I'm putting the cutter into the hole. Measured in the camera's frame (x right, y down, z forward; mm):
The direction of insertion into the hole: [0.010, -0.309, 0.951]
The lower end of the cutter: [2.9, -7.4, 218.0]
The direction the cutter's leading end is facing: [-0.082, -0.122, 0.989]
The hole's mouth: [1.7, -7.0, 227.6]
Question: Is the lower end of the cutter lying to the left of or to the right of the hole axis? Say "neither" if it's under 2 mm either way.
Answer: neither

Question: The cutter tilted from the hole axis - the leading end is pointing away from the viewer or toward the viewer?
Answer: away

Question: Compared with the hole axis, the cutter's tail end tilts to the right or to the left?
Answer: right

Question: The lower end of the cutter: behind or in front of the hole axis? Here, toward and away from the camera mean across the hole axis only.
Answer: in front
